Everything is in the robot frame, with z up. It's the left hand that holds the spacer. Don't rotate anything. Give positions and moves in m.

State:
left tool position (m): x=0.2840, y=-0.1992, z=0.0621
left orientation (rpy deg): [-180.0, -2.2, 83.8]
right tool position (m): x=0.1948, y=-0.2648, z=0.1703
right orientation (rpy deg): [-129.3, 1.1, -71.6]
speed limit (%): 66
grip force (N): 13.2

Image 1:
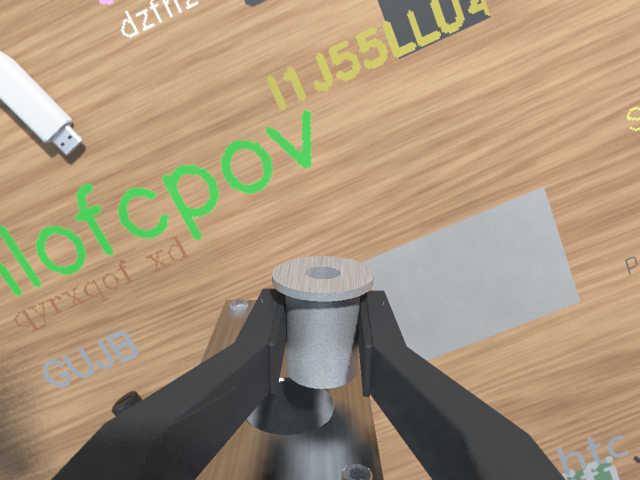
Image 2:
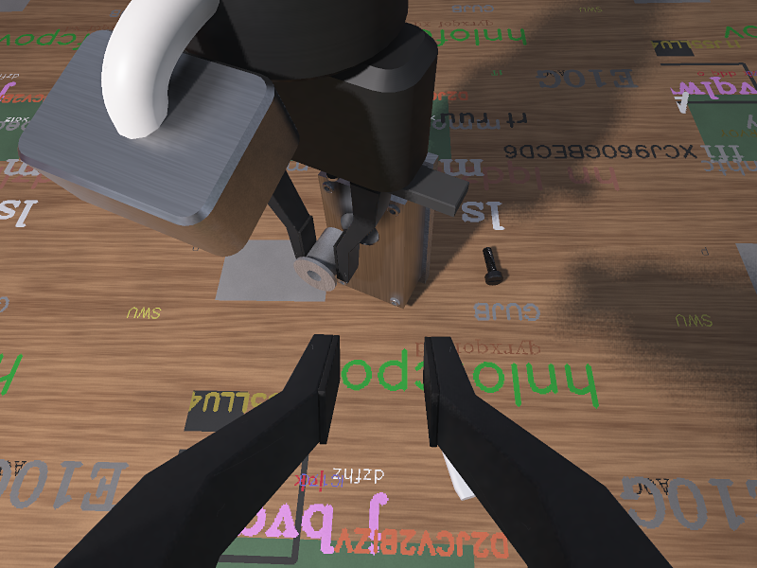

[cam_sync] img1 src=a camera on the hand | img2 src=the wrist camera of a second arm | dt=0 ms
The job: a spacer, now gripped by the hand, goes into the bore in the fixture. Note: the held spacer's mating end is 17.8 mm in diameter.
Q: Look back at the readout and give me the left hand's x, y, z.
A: x=0.2840, y=-0.1992, z=0.0621
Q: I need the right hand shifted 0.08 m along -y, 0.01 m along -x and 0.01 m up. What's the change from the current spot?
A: x=-0.0100, y=-0.0800, z=0.0100
